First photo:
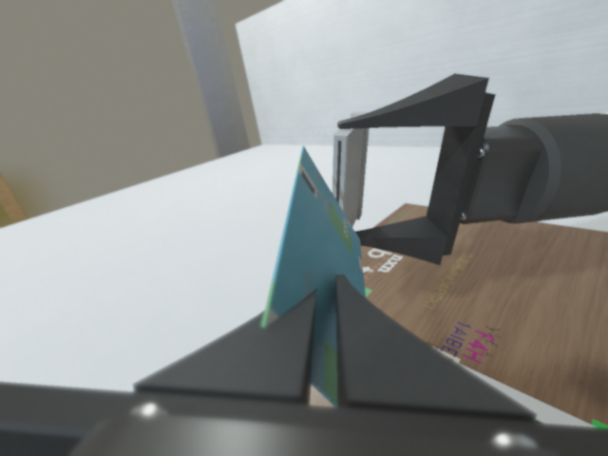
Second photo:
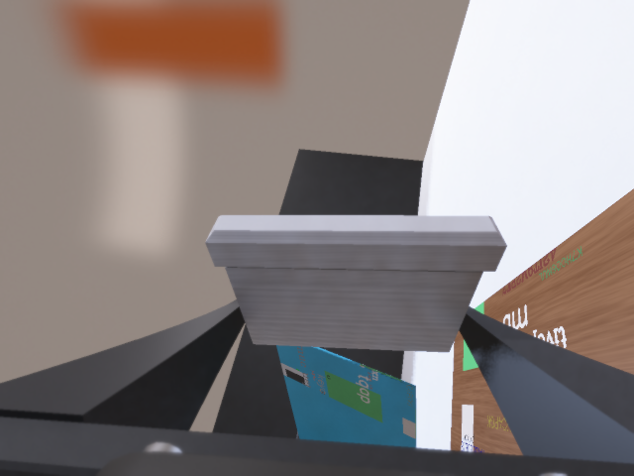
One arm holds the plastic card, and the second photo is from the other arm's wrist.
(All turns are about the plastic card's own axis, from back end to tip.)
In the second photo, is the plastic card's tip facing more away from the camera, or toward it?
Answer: toward
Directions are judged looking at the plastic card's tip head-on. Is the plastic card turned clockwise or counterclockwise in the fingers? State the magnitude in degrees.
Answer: clockwise, 29°
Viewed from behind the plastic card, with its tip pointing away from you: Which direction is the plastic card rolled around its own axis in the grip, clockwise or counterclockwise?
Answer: counterclockwise
